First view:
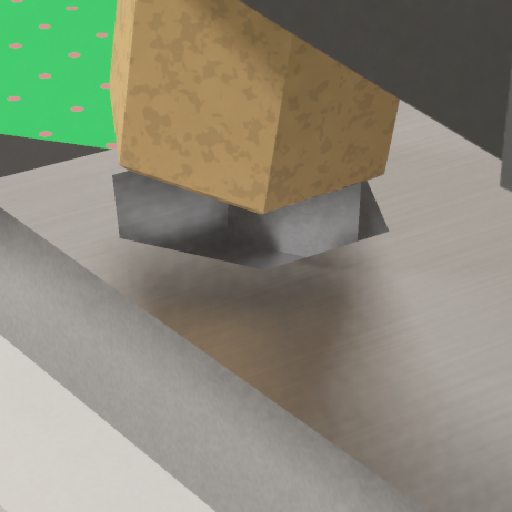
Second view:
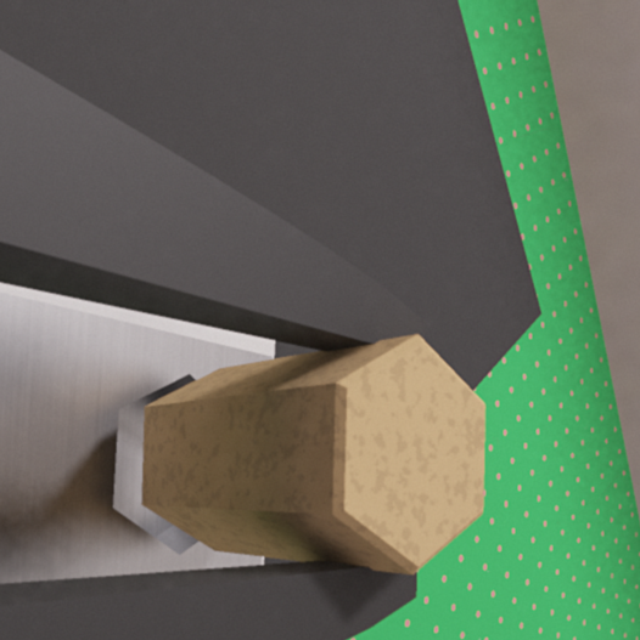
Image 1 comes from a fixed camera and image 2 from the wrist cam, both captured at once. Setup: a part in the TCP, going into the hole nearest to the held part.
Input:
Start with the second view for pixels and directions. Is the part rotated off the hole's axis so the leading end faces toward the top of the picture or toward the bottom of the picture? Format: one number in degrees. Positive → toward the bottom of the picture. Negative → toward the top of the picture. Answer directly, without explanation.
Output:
+1

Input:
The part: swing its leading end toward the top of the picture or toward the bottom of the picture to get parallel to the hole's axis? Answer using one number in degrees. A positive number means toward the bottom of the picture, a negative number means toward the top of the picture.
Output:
-1

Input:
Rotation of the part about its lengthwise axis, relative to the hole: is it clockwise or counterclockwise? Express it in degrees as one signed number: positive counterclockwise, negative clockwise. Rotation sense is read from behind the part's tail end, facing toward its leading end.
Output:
+1

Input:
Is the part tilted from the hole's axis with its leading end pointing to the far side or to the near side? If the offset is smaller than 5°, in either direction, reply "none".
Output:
far side

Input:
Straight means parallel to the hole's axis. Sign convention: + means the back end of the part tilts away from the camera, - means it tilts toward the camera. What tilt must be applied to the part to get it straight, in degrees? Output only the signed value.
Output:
+10
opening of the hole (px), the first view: (245, 202)
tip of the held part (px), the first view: (241, 137)
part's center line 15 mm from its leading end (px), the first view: (257, 33)
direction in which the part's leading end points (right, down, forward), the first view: [-0.09, 0.81, 0.59]
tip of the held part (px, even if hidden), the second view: (214, 459)
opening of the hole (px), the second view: (184, 463)
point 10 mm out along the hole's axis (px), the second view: (215, 464)
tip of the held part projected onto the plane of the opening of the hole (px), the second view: (184, 459)
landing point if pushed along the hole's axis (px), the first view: (239, 204)

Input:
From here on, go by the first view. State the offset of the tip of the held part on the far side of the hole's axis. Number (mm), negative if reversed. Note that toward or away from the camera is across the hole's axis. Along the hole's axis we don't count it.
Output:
-0.6
